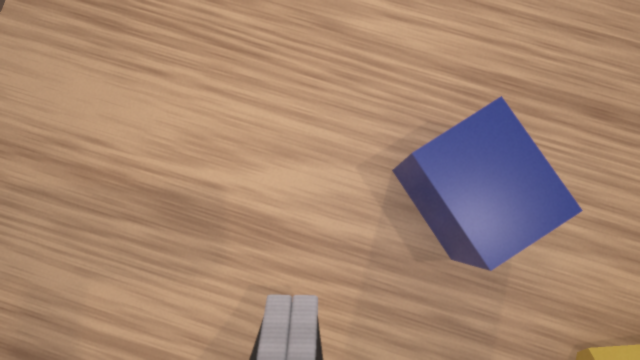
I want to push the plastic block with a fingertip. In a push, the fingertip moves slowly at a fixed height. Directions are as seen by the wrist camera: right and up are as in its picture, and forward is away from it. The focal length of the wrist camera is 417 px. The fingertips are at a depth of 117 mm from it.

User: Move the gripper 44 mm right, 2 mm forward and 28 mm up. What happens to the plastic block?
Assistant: It slides along with almost no turn.
